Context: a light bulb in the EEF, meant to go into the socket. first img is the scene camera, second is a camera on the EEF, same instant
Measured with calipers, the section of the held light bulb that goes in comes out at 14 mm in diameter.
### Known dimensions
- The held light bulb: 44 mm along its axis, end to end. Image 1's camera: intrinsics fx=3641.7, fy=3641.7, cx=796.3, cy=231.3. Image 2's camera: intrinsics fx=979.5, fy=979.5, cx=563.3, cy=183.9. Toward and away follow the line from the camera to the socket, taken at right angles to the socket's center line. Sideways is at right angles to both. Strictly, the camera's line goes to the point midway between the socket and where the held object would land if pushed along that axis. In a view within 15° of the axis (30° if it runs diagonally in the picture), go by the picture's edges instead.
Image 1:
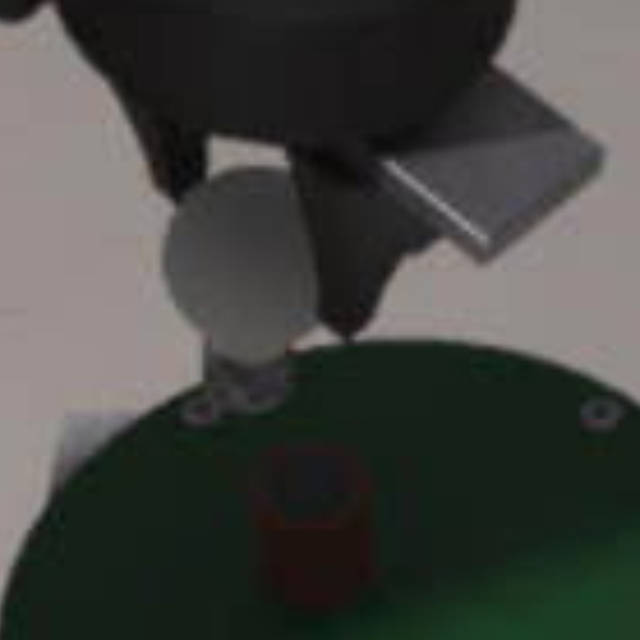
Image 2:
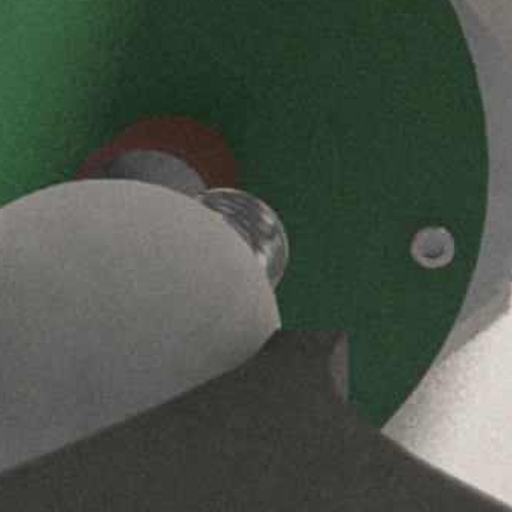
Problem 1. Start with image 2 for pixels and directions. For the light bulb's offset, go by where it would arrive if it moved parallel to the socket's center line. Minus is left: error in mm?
10.1 mm
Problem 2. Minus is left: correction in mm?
-10.1 mm
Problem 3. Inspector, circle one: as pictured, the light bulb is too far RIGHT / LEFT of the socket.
Right
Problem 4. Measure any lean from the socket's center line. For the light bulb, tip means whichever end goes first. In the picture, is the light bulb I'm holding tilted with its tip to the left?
No
